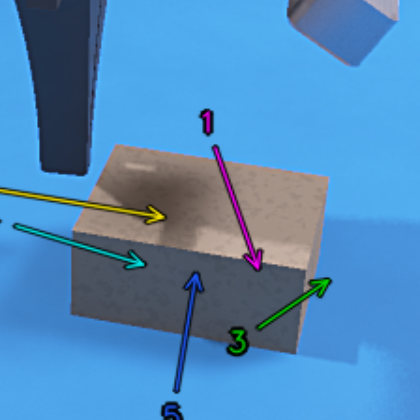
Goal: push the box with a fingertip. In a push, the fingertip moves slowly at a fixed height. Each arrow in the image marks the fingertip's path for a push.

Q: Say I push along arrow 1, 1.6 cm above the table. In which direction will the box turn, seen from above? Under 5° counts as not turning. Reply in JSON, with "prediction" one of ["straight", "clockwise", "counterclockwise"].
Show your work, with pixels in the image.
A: The push goes from (215, 147) to (257, 267).
In the image, it goes mostly down.
The center of mass is at (201, 244). Projected to the push's height, it's at (201, 249).
The push's line passes right of the center of mass.
Pushing down, right of the center of mass, turns it clockwise.
Answer: {"prediction": "clockwise"}
